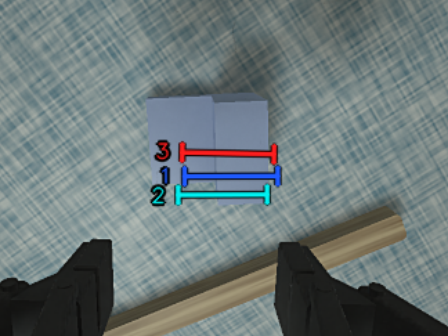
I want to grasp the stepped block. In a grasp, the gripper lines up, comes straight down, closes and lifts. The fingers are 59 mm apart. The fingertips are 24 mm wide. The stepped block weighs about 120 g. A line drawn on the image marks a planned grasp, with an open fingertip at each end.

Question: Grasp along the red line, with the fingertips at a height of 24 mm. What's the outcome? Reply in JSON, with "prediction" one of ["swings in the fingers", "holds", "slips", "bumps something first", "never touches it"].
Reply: {"prediction": "holds"}
